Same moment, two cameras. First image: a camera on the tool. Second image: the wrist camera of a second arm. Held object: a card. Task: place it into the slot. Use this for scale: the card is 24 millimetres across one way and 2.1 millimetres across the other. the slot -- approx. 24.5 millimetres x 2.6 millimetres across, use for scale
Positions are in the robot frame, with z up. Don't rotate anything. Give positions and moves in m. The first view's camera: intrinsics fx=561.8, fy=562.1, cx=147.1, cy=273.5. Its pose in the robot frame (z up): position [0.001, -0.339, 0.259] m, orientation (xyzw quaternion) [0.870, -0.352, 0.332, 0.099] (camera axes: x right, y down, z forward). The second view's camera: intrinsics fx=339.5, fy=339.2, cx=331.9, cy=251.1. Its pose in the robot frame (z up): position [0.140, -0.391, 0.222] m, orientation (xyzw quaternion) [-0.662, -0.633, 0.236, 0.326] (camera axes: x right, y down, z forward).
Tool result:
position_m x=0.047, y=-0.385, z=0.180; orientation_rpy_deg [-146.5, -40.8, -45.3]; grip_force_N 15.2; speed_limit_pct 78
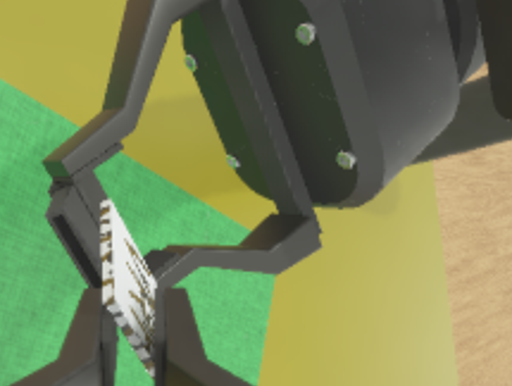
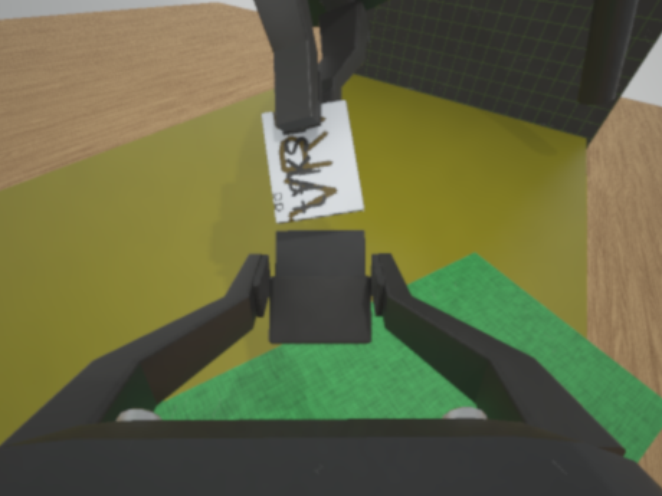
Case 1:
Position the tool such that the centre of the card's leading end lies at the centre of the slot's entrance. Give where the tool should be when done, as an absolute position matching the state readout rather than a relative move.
x=0.041, y=-0.384, z=0.170
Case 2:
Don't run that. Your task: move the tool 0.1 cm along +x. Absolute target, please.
x=0.048, y=-0.385, z=0.180
